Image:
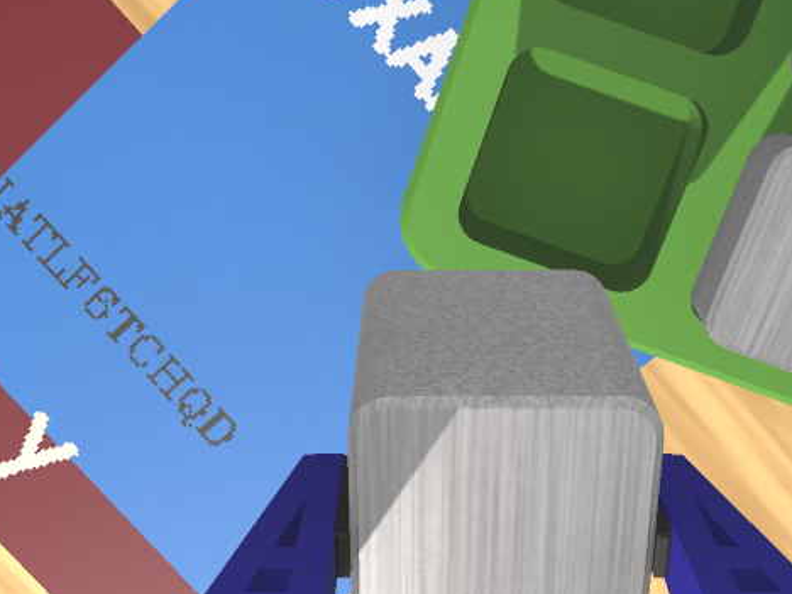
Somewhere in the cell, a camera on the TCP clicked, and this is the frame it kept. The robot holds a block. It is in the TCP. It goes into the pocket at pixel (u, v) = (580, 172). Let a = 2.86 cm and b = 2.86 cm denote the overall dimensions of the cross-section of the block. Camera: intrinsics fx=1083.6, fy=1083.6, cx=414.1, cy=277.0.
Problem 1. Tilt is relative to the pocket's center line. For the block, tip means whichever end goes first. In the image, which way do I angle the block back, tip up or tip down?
Tip down

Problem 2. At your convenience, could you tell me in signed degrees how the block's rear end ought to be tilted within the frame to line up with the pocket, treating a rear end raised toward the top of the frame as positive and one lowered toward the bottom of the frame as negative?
+9°

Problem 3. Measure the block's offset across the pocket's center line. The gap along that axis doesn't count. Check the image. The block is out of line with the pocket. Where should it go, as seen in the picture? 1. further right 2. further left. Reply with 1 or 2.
1

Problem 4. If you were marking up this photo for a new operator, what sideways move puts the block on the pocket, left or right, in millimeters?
Right, 12.0 mm

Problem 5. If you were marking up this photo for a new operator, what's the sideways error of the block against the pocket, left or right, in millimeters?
Left, 12.0 mm

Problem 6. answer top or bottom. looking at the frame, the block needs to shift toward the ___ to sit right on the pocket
top

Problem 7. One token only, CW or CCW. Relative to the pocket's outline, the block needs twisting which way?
CW

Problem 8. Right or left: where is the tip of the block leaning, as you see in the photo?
left

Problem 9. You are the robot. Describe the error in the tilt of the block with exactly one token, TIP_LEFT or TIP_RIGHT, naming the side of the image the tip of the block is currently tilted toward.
TIP_LEFT
